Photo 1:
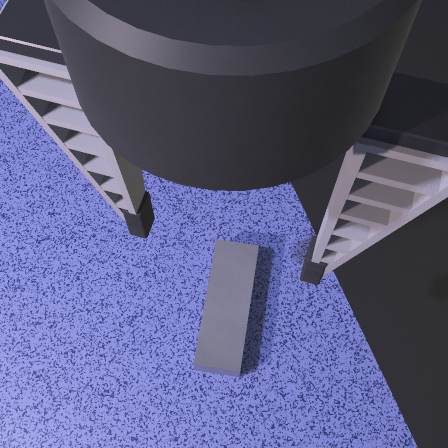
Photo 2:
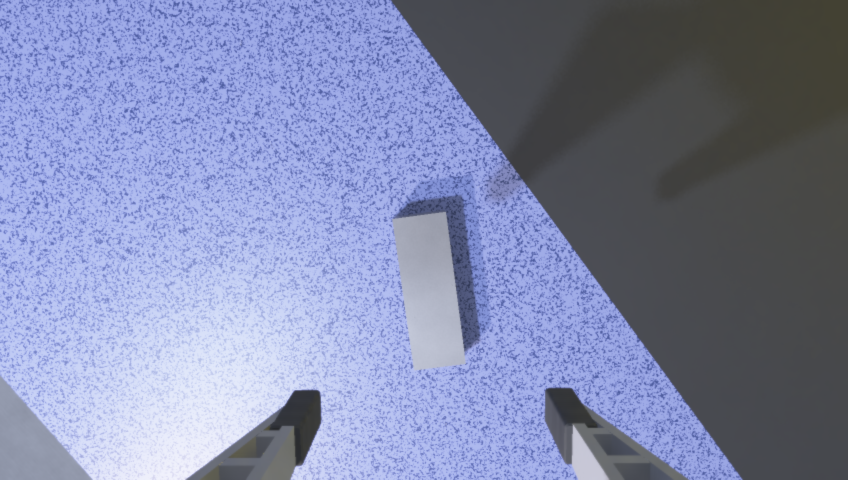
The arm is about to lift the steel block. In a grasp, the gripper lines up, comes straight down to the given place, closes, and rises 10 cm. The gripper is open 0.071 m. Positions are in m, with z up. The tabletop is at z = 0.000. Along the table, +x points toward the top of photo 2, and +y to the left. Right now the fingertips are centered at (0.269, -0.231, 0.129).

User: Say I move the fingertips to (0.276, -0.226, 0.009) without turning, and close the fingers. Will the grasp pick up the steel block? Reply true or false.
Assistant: true

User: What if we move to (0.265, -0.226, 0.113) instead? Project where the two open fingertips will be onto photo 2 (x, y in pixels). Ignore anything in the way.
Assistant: (317, 397) and (519, 395)

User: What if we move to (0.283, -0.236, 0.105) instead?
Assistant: (349, 339) and (545, 337)

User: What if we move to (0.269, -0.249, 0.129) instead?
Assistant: (377, 407) and (601, 405)

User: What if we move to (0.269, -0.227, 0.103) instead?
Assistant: (326, 375) and (518, 373)
